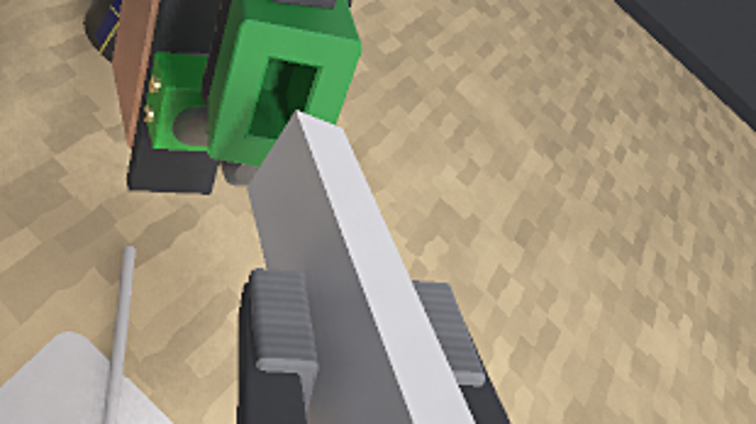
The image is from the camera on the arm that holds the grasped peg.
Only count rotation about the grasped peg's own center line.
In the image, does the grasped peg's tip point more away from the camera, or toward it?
away

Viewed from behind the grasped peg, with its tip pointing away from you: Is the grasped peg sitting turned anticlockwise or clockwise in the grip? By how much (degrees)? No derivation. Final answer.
clockwise, 21°

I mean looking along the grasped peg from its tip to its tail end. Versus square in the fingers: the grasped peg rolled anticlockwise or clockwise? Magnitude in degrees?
anticlockwise, 21°
